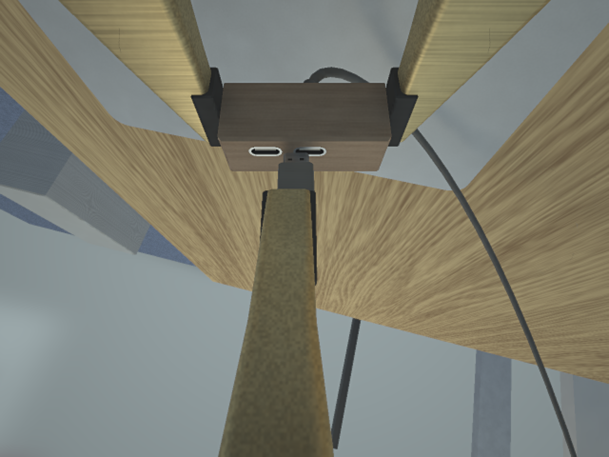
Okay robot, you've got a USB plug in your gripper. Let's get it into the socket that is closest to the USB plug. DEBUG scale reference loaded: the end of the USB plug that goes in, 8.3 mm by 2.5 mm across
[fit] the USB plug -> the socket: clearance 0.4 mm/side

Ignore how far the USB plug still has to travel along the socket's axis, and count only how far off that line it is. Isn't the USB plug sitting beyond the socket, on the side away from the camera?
Yes
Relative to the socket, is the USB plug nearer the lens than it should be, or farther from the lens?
Farther
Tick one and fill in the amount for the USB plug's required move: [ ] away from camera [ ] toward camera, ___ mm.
Toward camera, 1.5 mm
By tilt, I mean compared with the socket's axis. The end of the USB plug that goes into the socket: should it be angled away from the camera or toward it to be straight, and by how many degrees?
Toward the camera, 15°
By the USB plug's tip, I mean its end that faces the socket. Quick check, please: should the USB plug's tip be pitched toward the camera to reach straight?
Yes
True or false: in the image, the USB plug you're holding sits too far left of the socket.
True
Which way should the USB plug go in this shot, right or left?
It should go right.
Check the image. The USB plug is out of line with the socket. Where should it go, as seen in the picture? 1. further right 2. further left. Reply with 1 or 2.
1
